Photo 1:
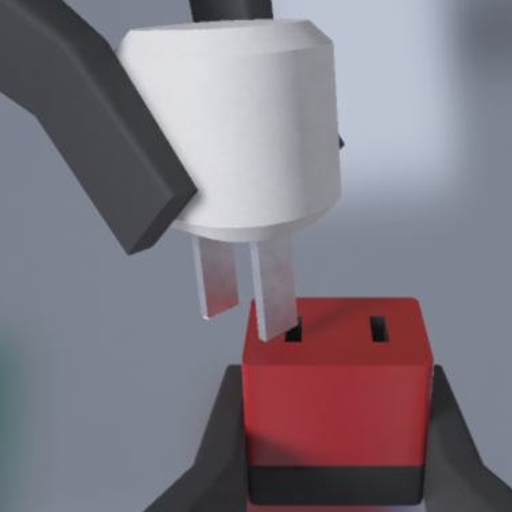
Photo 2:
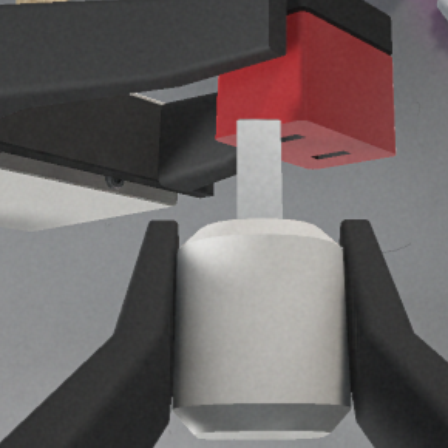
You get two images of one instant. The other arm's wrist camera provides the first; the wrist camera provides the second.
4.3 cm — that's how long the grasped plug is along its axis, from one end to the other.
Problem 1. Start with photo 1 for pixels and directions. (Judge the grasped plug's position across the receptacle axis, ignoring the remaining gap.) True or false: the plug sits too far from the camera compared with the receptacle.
True
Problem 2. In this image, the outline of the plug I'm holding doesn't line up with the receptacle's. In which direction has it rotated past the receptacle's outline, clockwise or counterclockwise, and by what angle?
Clockwise, 42°.
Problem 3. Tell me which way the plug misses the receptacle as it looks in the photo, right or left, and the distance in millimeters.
Left, 13.0 millimeters
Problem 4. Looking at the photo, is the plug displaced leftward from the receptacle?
Yes
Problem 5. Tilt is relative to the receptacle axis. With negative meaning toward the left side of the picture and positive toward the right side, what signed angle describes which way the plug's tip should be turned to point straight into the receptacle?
-3°
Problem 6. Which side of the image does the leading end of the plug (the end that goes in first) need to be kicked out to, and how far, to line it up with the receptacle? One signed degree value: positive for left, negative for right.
3°
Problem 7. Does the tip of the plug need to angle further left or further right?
Further left
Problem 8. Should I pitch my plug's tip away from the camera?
Yes.
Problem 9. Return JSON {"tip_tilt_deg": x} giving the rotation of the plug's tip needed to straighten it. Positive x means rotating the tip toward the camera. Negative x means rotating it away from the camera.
{"tip_tilt_deg": -6}
